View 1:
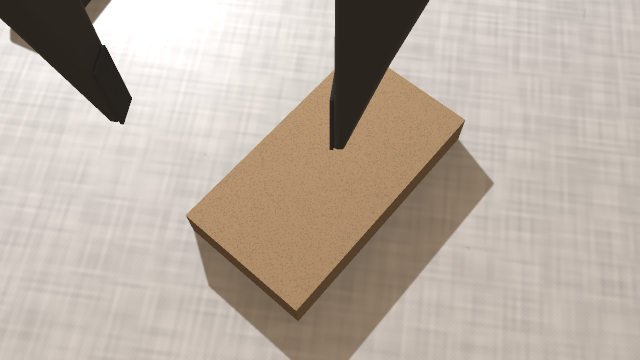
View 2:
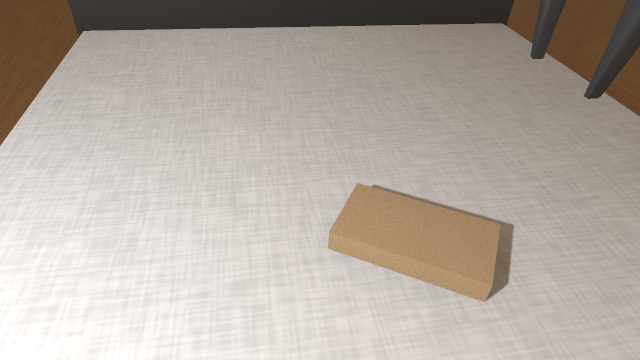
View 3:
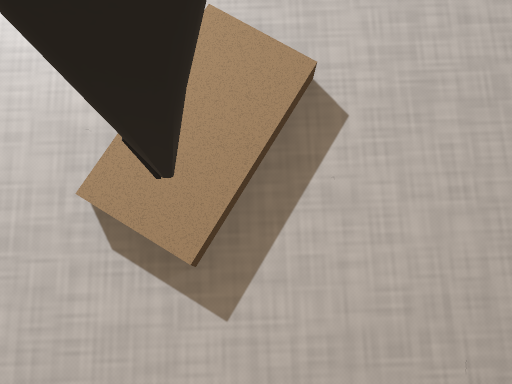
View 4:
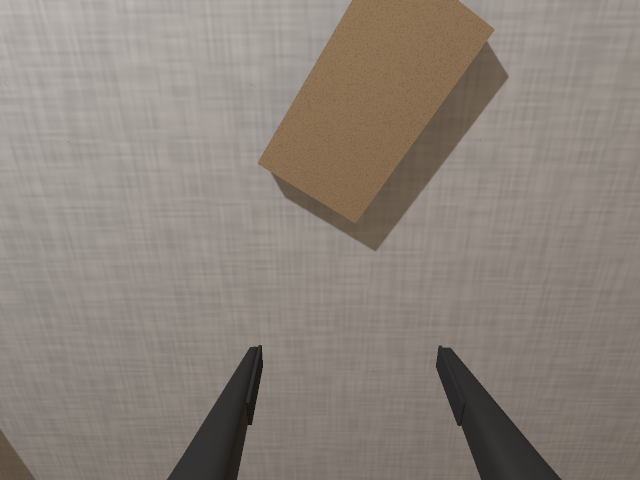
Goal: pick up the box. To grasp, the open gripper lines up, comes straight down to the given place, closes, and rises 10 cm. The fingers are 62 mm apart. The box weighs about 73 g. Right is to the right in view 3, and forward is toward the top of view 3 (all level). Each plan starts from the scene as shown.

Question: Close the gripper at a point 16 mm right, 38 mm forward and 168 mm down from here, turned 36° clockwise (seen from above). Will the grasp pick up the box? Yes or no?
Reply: No

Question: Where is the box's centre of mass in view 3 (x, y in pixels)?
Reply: [202, 132]

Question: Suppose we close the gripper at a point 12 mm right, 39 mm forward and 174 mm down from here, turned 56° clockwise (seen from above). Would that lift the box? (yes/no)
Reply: no

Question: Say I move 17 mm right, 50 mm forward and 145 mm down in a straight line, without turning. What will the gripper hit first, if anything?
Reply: Nothing
